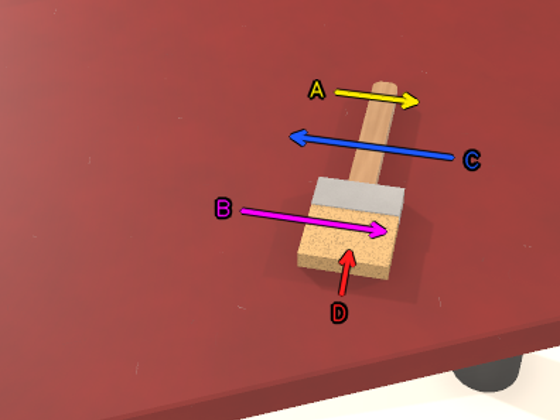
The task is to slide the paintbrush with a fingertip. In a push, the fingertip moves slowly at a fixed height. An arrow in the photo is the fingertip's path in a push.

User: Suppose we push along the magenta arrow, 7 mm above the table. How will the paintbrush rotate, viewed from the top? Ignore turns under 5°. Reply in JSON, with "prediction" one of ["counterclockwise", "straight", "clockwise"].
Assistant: {"prediction": "counterclockwise"}
